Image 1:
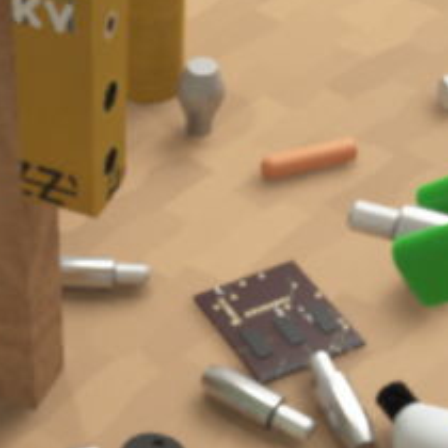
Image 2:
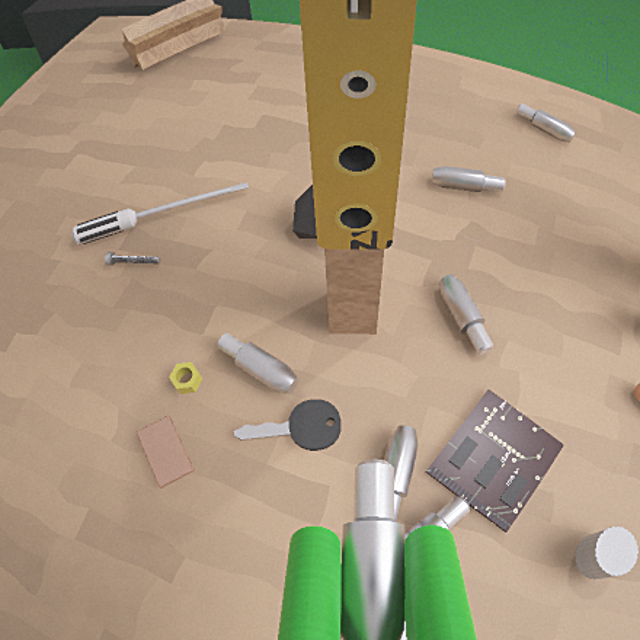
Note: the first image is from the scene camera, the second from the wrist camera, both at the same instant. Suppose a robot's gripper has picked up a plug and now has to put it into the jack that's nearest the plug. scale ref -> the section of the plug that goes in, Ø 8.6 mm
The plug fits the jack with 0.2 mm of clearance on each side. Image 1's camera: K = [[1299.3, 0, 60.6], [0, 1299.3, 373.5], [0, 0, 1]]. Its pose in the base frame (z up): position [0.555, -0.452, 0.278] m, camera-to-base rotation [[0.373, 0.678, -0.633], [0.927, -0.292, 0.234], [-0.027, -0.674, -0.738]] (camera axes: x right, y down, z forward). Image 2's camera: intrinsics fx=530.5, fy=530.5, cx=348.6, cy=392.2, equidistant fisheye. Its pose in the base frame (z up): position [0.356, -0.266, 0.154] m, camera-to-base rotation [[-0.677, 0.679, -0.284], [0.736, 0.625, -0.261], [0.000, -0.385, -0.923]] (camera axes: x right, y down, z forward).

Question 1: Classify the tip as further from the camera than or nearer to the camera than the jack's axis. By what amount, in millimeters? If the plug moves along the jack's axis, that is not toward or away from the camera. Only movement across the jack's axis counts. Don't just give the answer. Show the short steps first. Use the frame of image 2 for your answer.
Image 2: tip at (374, 463), jack at (356, 218)
Image 1: tip at (350, 214), jack at (110, 161)
Let g be the gap along the axis, d the offset away from image 2's camera, and s the offset to the right in image 2
s ≈ 4.4 mm
In image 2 it looks 51.7 mm out along the axis: 0.75 g + 0.66 d - 0.01 s = 51.7
In image 1 it looks -4.0 mm across the axis (down is positive): 0.74 d - 0.68 s = -4.0
Solving: g = 70.2 mm, d = -1.4 mm
So: 1.4 mm nearer
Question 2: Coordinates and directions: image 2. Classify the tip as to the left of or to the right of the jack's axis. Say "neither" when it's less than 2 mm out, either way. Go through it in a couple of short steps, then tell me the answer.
Tip at (374, 463), jack at (356, 218)
Gap along the axis ≈ 70.4 mm
Pushed straight in, it lands at (371, 214)
Its miss has a component of 15.8 px to the right
Scale that way ≈ 3.57 px/mm
Offset = 15.8 / 3.57 = 4.4 mm
So: Right
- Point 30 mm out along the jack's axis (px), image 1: (206, 189)
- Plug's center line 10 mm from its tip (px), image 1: (386, 223)
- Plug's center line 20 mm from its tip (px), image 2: (373, 554)
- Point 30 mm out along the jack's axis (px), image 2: (355, 307)
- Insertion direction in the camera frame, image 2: [0.01, -0.92, 0.39]
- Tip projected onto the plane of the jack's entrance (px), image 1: (116, 149)
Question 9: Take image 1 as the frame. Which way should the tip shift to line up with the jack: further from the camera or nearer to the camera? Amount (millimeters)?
2.3 mm nearer
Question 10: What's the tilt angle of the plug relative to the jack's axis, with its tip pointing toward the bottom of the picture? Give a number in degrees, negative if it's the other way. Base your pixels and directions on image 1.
1
